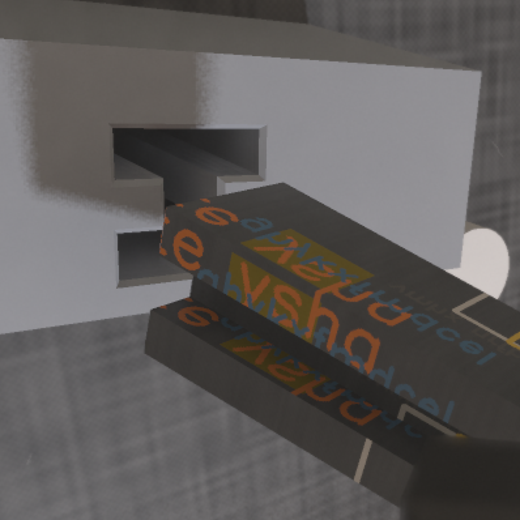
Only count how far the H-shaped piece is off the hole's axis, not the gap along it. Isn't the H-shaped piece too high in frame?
No
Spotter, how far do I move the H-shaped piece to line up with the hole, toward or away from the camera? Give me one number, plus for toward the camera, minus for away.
-3.1 mm
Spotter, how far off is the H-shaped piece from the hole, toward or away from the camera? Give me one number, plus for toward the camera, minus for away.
+3.1 mm
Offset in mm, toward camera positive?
3.1 mm
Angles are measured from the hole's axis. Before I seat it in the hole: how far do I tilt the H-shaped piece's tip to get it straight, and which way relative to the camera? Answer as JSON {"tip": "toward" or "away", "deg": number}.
{"tip": "away", "deg": 23}
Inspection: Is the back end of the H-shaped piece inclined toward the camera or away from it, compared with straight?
The back end is inclined 23° away from the camera.
